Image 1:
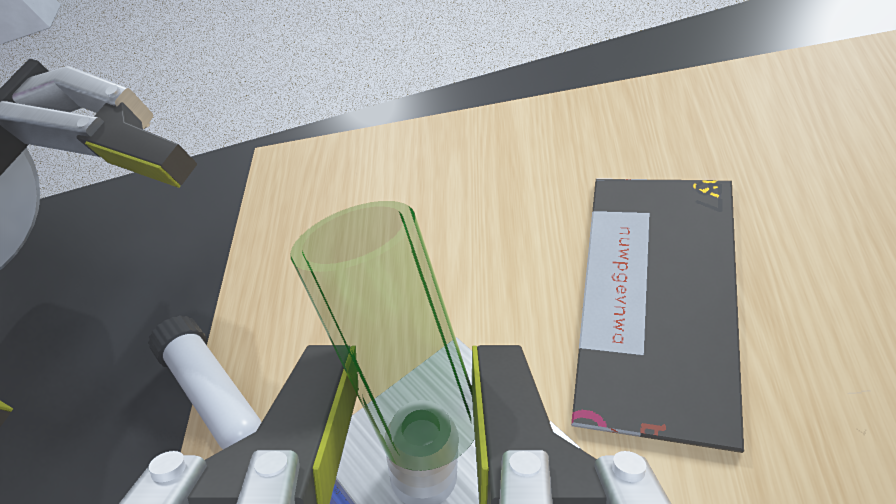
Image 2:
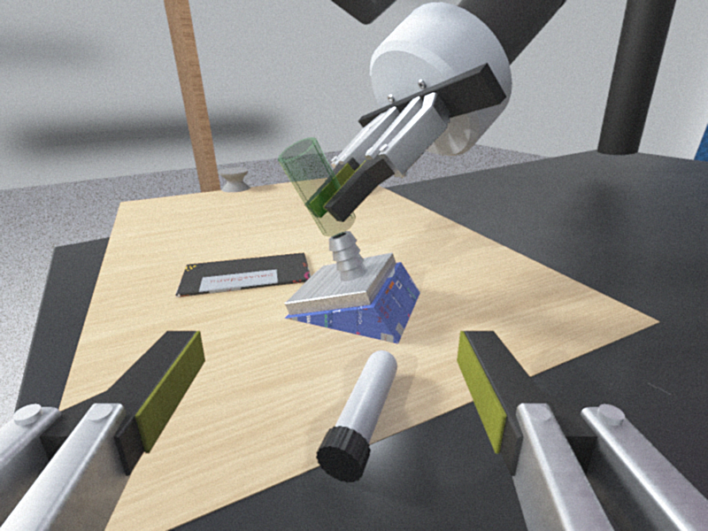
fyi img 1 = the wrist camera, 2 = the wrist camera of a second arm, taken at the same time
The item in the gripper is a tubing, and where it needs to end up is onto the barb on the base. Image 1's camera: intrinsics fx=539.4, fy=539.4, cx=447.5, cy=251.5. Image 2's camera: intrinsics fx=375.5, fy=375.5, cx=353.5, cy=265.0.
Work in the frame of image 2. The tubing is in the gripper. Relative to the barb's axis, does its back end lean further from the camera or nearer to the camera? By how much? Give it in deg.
Nearer, 19°

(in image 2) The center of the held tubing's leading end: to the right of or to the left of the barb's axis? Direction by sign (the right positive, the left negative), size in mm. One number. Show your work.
Leading end at (338,224), barb at (339,235)
Gap along the axis ≈ 5.8 mm
Pushed straight on, it lands at (341,233)
Its miss has a component of 3.0 px to the right
Scale that way ≈ 1.7 px/mm
Offset = 3.0 / 1.7 = 1.8 mm
Final answer: 1.8

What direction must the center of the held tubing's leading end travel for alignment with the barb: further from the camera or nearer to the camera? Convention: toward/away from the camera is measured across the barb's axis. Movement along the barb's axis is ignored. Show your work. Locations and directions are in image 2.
Image 2: leading end at (338,224), barb at (339,235)
Image 1: leading end at (430,426), barb at (420,427)
Let g be the gap along the axis, d the offset away from image 2's camera, and s the offset to the right in image 2
s ≈ 1.8 mm
In image 2 it looks 6.4 mm out along the axis: 0.97 g + 0.23 d = 6.4
In image 1 it looks 2.2 mm across the axis (right is positive): 0.91 d - 0.41 s = 2.2
Solving: g = 5.8 mm, d = 3.2 mm
Final answer: Nearer

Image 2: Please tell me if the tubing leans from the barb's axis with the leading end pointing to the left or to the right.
Right

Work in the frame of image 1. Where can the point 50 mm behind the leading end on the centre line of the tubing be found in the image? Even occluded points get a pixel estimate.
(352,233)

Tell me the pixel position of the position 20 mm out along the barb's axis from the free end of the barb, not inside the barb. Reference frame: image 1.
(418,380)

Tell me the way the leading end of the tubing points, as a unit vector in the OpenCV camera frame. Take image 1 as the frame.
[0.25, 0.82, 0.51]

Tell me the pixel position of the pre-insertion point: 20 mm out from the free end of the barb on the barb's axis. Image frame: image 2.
(327,203)

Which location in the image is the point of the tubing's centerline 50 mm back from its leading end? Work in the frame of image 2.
(297,149)

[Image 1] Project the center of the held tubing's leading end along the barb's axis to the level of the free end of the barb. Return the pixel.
(431,438)

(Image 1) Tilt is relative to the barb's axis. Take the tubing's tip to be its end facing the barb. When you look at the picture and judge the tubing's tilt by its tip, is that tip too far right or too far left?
The tip is too far right.
